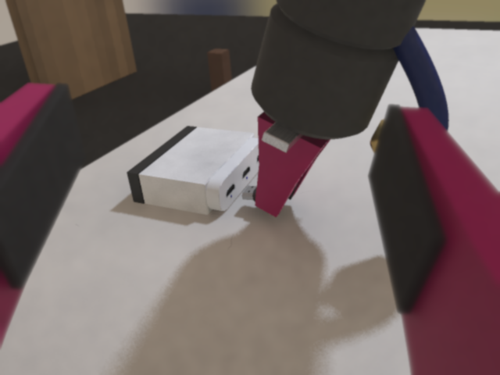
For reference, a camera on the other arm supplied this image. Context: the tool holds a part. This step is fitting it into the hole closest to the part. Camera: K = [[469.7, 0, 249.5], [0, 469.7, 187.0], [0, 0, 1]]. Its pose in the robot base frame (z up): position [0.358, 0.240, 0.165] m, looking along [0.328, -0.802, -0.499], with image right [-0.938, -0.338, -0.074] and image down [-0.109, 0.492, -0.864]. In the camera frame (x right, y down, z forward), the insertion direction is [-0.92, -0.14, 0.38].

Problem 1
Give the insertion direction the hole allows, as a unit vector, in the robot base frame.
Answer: [1.00, -0.06, 0.00]

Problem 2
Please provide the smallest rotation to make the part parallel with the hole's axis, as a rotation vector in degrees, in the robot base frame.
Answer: [0, -6, 0]

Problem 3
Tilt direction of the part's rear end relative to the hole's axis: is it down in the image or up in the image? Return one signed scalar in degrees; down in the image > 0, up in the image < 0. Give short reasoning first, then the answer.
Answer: Tip at (245, 191)
10 mm back along its center line: (258, 192)
If it were straight, that would be at (258, 193)
The difference has a component of 1.1 px up in the image
At about 1.41 px/mm, that's 1.1 / 1.41 = 0.8 mm
Its rear end leans asin(0.8 / 10) = 5° that way, so its tip points down in the image
Answer: -5

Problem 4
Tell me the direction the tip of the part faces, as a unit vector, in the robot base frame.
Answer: [0.99, -0.07, -0.10]

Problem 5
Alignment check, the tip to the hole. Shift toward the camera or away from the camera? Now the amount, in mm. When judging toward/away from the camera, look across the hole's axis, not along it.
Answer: Toward, 0.7 mm

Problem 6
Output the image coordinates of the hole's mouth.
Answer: (230, 190)

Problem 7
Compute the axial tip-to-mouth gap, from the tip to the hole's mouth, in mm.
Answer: 11.8 mm

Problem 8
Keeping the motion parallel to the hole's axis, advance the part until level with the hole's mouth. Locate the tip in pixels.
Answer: (230, 189)
